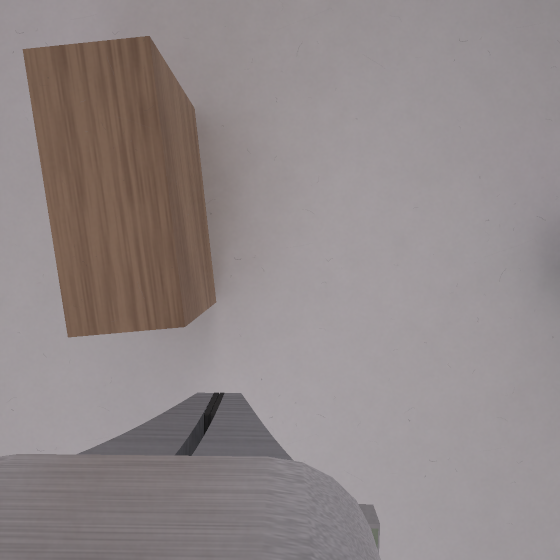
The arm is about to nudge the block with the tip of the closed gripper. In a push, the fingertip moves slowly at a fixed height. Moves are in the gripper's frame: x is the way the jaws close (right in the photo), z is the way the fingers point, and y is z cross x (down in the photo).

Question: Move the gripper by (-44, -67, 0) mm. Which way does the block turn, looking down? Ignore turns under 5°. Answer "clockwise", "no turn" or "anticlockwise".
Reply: clockwise

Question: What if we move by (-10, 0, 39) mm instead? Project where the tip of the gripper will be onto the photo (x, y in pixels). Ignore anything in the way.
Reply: (216, 374)

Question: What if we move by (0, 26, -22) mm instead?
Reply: (208, 515)
